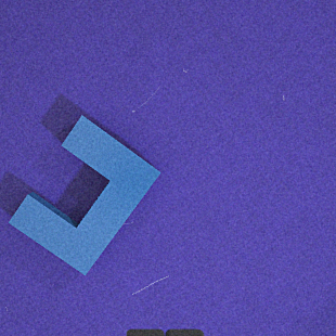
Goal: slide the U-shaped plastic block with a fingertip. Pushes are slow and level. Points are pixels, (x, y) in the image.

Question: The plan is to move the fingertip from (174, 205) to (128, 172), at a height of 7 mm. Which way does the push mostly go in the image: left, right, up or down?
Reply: left

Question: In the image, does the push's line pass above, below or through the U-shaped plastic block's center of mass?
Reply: Above it

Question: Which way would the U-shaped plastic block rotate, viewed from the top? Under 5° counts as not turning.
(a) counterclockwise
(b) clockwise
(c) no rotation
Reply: a
